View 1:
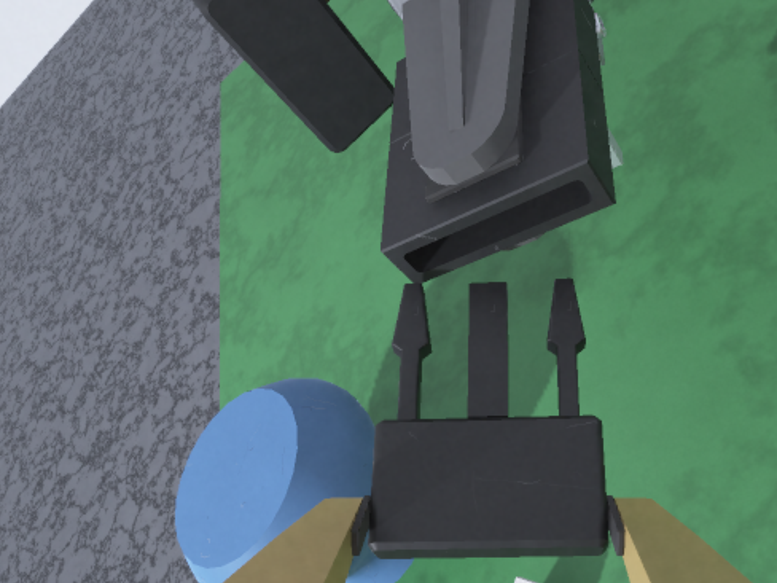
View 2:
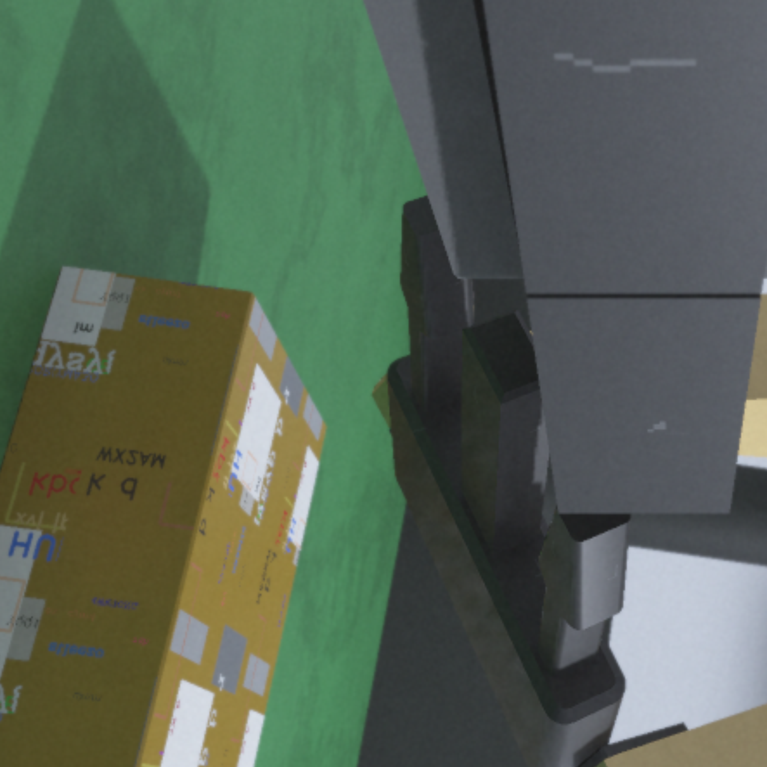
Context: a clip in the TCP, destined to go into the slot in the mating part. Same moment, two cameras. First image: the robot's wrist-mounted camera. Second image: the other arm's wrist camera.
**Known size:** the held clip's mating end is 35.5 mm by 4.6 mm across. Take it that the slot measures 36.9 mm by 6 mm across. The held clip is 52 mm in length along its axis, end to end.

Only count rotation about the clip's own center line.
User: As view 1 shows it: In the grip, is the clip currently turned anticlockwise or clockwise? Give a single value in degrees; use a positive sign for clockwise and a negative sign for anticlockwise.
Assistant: -3.2

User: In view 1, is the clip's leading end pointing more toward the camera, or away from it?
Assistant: Away
